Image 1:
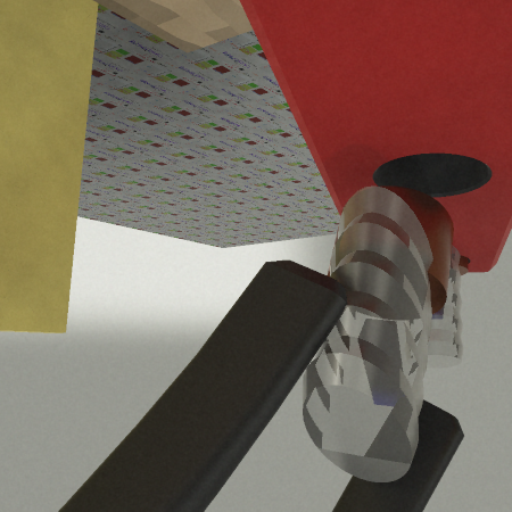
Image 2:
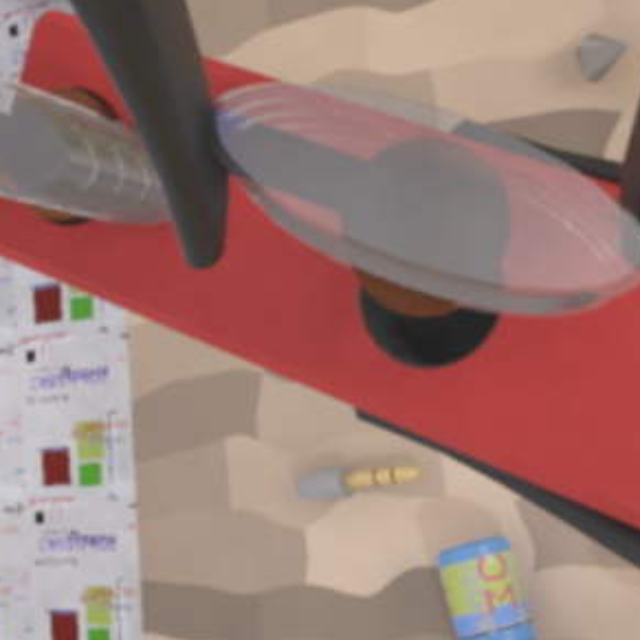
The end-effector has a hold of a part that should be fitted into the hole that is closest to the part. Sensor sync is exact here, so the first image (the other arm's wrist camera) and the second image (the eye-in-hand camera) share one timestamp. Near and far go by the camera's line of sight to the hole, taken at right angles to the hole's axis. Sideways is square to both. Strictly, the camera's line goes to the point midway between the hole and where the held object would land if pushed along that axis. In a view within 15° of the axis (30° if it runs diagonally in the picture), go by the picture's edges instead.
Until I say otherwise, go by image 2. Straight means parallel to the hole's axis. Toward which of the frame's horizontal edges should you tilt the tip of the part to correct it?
Toward the top edge
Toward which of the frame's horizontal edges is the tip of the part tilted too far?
Toward the bottom edge
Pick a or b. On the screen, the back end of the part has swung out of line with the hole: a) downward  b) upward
b
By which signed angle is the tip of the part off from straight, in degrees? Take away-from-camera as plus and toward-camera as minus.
+19.4°
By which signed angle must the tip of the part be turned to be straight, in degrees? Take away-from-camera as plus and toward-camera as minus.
-19.4°
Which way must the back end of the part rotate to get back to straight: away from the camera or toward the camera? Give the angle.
Away from the camera, 19.4°
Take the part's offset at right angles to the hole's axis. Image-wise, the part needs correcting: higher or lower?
Lower
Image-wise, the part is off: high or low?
High
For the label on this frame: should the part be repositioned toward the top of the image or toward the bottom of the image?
Bottom
